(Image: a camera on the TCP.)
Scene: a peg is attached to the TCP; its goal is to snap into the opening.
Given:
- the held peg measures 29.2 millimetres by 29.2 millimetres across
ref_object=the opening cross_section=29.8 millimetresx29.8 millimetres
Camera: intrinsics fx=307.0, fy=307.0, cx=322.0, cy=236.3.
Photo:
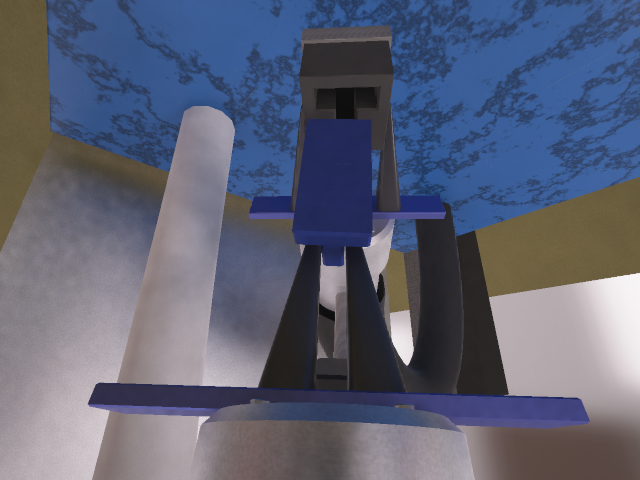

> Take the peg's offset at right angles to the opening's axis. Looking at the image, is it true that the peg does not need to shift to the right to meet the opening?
No
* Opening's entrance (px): (345, 117)
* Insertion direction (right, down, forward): [0.04, -0.83, 0.56]
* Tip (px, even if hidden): (339, 141)

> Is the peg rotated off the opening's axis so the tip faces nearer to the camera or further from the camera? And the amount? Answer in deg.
Nearer, 4.8°
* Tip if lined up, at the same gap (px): (345, 131)
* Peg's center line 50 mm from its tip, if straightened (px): (338, 221)
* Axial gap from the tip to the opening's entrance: 10.7 mm

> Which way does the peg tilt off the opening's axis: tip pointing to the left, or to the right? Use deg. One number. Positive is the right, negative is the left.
1.9

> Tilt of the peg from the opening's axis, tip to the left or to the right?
Right

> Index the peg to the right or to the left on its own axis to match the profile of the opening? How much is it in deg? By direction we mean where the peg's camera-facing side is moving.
Left, 0.5°
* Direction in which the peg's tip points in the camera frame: [0.07, -0.87, 0.48]

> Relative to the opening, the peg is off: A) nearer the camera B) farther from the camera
B
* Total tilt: 5.2°
